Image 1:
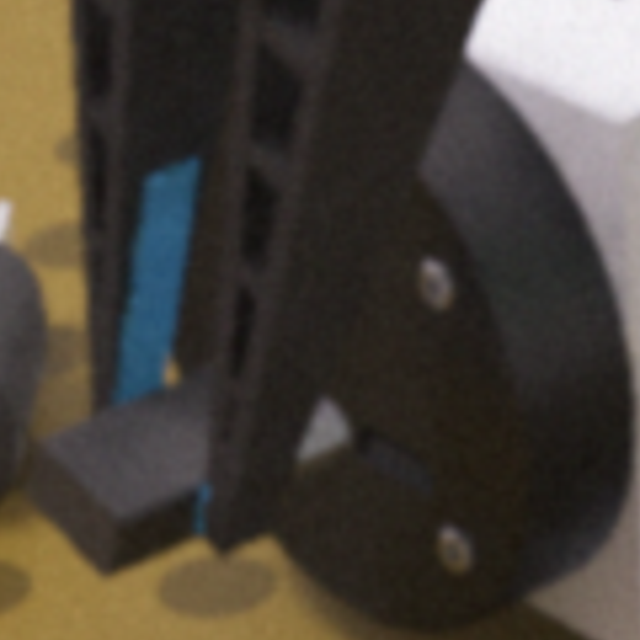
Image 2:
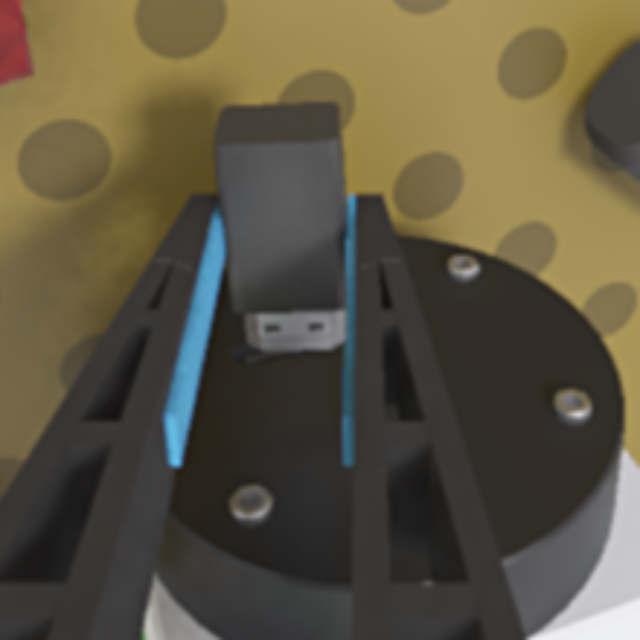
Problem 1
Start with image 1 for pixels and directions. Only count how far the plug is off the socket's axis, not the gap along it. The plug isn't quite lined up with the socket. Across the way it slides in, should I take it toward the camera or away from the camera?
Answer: away
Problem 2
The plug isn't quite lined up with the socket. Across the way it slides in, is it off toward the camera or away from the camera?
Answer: toward
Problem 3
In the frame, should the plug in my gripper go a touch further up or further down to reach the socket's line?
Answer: down
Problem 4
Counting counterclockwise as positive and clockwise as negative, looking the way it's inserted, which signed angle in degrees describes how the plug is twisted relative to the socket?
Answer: -21°
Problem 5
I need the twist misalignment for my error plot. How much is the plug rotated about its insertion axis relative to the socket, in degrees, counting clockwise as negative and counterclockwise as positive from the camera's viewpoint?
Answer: -21°
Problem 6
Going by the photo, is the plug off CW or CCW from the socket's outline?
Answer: It's off 21° CW.
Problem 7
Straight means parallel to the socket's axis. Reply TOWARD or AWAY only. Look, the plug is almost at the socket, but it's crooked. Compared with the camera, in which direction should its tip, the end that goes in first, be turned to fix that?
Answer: TOWARD
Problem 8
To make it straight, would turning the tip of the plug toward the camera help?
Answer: Yes
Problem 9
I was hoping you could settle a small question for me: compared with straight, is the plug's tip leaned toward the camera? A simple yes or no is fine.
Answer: No
